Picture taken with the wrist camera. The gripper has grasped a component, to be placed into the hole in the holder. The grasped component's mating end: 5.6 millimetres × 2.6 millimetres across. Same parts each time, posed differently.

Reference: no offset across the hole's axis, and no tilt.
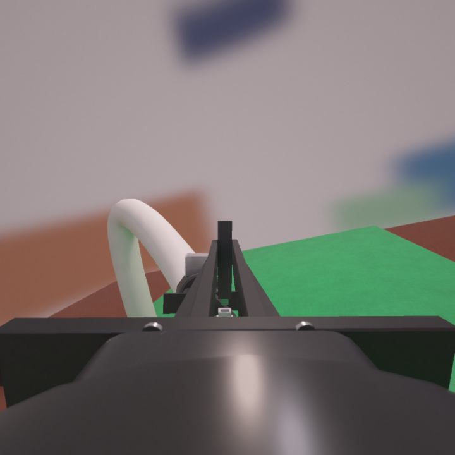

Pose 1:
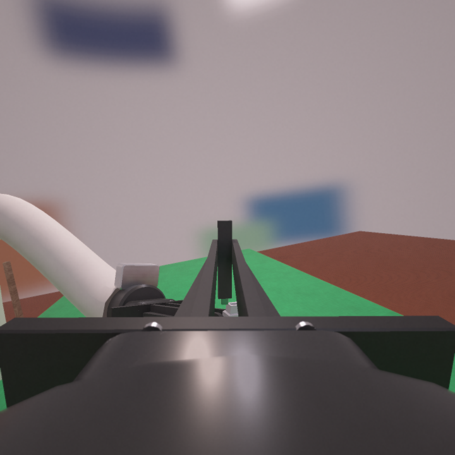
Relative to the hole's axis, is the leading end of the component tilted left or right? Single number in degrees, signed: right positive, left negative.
6

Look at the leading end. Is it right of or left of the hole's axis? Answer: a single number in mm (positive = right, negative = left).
-7

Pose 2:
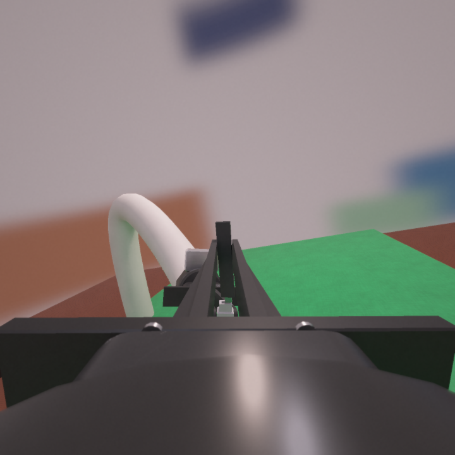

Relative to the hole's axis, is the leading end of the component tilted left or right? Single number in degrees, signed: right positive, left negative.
6

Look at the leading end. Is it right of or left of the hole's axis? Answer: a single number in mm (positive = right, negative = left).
2

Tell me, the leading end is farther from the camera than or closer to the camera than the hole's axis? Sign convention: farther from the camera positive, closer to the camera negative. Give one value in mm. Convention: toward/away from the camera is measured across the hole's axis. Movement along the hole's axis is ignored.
-1

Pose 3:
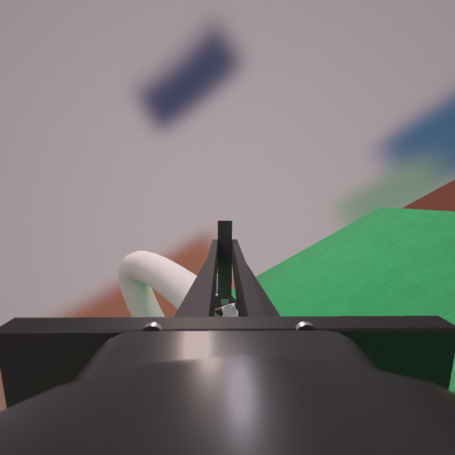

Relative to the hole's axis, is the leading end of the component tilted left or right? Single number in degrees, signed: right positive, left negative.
-17

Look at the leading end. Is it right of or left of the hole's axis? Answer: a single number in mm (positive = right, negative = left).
-2

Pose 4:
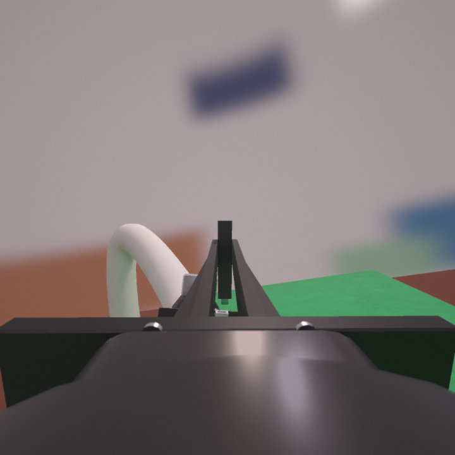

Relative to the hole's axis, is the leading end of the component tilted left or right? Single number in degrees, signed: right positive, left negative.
3

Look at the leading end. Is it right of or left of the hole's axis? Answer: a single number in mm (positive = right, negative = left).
2

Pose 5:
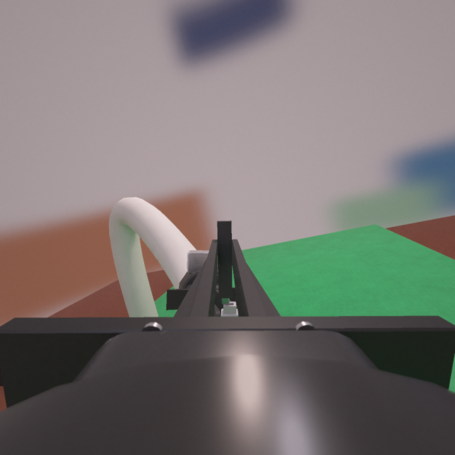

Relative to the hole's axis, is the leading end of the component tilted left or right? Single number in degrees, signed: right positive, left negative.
1

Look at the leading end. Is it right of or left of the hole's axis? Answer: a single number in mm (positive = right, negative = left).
-3

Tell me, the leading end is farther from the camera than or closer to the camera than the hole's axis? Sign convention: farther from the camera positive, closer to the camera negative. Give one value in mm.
0
